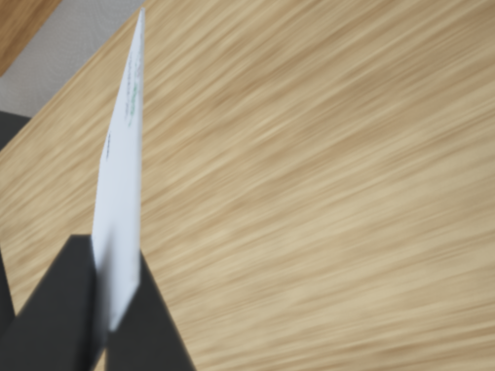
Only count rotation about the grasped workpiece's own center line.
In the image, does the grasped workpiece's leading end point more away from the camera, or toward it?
Away
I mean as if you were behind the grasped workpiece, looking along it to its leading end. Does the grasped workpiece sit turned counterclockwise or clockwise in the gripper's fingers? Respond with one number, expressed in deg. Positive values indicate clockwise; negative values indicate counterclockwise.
15
